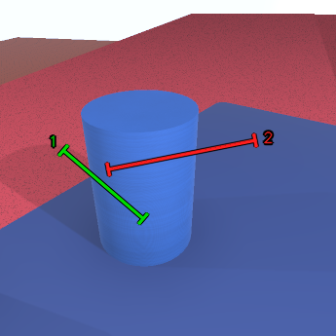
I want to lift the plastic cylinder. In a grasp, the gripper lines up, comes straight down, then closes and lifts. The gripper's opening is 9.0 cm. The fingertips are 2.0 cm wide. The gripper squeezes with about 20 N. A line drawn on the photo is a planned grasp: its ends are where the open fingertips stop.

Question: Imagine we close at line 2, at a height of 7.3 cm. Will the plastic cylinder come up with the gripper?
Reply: No.
